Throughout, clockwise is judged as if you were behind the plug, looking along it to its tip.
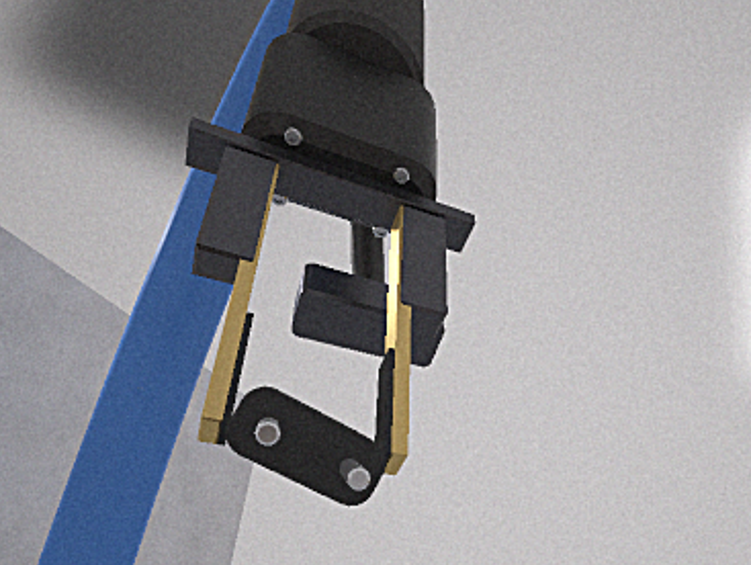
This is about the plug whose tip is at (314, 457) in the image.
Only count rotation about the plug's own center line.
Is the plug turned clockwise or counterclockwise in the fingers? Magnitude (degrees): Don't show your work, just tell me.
17° counterclockwise

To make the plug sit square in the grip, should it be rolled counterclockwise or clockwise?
clockwise
